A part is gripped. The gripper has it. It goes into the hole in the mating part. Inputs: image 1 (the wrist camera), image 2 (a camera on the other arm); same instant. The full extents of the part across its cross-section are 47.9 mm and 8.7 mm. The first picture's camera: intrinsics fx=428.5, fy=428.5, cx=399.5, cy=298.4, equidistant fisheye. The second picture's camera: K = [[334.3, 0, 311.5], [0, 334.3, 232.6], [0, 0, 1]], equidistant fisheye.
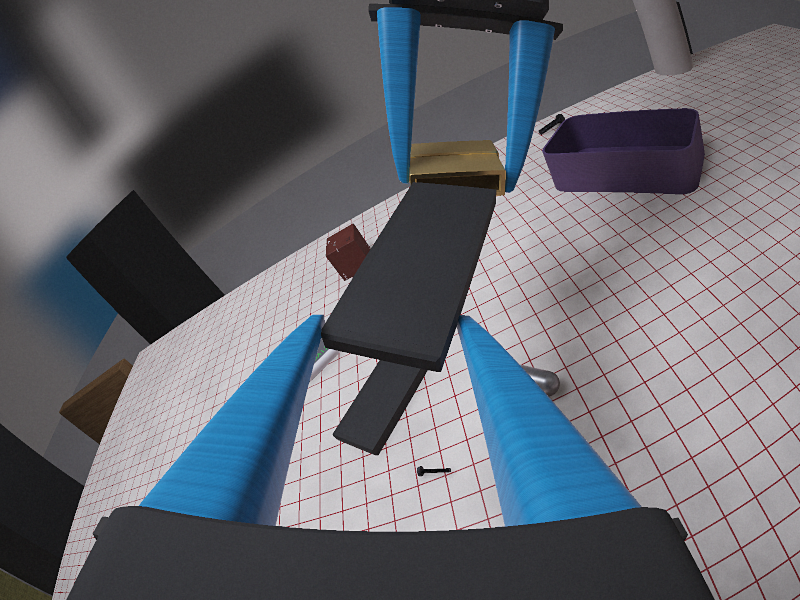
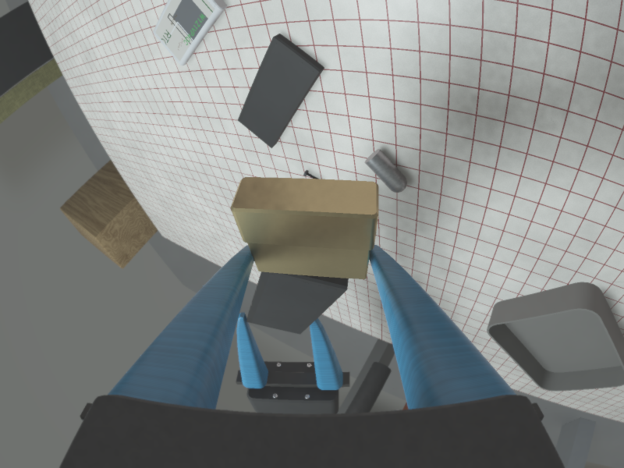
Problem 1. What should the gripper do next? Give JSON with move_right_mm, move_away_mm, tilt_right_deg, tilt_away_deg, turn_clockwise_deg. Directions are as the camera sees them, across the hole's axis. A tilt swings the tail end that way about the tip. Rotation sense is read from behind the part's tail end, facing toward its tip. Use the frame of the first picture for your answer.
{"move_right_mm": 3.1, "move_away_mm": 1.4, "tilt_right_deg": 20, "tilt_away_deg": 0, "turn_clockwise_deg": 1}
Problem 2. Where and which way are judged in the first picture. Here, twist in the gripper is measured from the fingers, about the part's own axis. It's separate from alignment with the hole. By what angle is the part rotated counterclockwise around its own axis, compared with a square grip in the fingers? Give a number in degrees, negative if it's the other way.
8
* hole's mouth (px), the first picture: (458, 184)
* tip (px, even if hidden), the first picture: (454, 190)
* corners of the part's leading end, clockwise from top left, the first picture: (416, 183), (494, 190), (494, 199), (417, 192)
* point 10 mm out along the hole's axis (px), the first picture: (460, 192)
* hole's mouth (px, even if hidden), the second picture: (313, 261)
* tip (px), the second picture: (307, 271)
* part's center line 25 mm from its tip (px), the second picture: (297, 287)
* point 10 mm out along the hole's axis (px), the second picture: (314, 271)
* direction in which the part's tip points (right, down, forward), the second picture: [0.26, -0.48, -0.84]
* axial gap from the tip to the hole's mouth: 9.4 mm
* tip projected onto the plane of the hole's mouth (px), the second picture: (306, 262)
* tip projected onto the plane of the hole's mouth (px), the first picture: (453, 184)
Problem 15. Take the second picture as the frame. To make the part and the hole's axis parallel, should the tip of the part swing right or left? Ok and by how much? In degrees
18° left
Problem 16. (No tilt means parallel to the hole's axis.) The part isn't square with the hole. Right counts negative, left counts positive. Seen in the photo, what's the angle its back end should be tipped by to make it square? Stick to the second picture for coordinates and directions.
-18°
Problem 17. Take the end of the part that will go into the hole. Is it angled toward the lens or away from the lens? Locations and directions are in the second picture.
Toward the lens
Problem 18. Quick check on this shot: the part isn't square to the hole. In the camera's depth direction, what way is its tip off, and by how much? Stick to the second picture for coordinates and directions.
Toward the camera, 10°
